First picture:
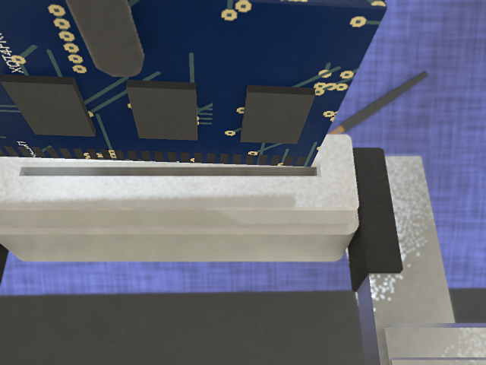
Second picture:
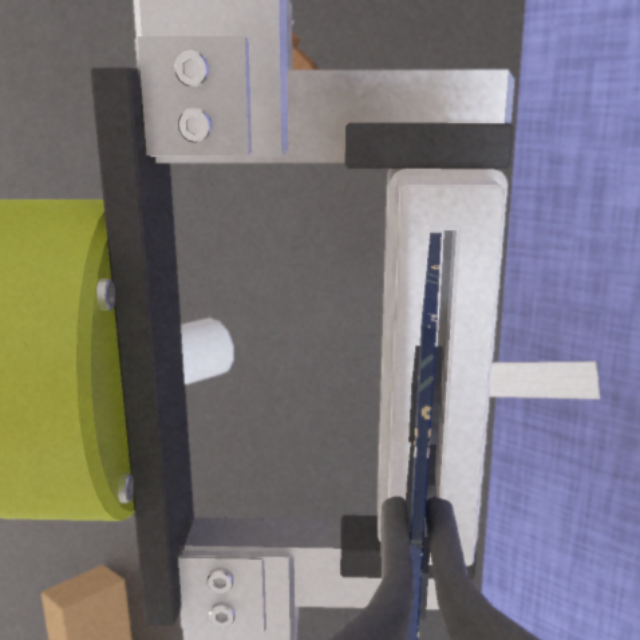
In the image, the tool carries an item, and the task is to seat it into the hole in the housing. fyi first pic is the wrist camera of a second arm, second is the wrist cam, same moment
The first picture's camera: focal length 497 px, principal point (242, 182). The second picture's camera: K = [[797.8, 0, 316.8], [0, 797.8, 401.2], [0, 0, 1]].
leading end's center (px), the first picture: (144, 157)
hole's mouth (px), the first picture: (168, 169)
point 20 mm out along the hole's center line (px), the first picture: (149, 101)
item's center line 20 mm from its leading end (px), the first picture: (126, 86)
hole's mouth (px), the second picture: (440, 393)
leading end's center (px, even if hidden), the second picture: (426, 403)
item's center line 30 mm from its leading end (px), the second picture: (418, 514)
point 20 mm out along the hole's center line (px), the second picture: (452, 445)
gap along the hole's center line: 9.7 mm
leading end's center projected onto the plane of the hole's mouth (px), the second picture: (422, 381)
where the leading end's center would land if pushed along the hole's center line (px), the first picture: (154, 185)
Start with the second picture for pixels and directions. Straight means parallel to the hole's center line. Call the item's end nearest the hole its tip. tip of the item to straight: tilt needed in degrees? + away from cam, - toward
+3°
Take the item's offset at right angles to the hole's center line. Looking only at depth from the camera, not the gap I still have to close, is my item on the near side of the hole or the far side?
It's on the near side.
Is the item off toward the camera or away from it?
toward
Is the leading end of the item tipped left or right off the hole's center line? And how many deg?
right, 6°
